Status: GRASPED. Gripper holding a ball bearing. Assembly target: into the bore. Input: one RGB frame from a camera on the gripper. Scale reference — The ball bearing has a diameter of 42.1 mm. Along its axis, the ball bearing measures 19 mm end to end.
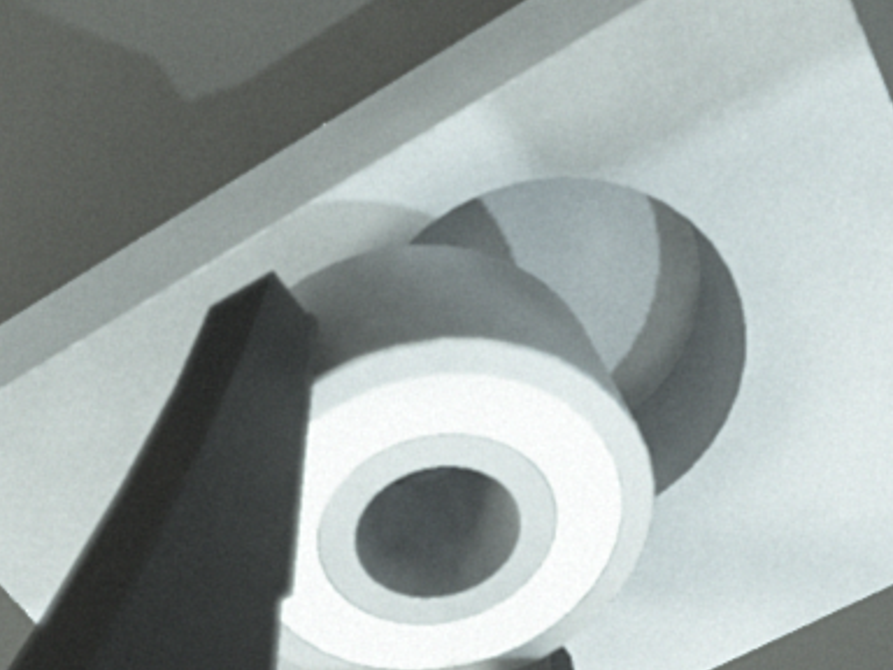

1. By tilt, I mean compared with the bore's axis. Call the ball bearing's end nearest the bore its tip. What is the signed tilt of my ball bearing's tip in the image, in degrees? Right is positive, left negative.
-4°
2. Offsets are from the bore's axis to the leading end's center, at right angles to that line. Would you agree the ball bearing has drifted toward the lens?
No
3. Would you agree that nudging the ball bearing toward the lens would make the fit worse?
No
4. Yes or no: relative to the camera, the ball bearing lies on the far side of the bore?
Yes
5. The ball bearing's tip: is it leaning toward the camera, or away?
toward
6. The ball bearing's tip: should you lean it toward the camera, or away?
away
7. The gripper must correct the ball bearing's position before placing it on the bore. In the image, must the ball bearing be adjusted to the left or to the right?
To the right
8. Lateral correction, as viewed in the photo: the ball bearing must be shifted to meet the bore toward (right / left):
Right
